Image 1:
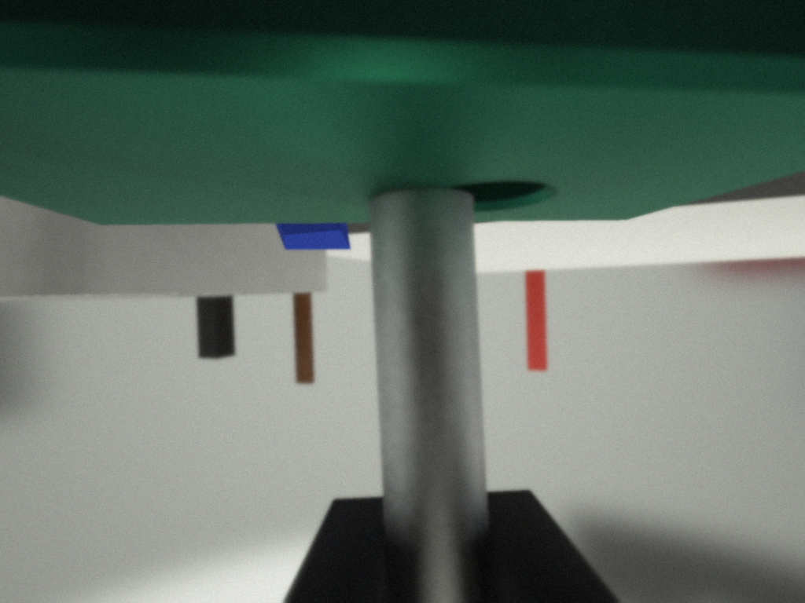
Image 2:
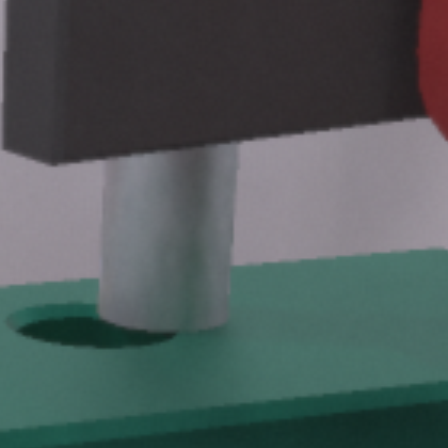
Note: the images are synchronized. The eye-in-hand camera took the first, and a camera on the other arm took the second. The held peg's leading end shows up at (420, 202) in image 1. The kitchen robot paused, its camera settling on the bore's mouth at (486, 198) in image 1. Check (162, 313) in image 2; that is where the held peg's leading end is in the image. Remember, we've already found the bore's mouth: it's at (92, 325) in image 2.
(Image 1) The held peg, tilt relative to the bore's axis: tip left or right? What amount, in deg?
Left, 1°

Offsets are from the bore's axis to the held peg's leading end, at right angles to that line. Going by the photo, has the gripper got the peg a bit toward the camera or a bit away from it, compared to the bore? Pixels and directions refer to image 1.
A bit toward the camera, 1.4 mm.
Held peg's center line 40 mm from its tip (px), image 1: (437, 544)
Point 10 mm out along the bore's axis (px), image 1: (488, 284)
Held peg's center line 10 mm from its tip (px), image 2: (168, 206)
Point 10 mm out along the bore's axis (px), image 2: (98, 215)
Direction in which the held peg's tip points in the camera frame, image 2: [-0.03, 0.91, 0.41]
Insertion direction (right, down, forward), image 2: [-0.04, 0.92, 0.39]
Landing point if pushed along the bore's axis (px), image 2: (162, 316)
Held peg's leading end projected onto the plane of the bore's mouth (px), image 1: (420, 200)
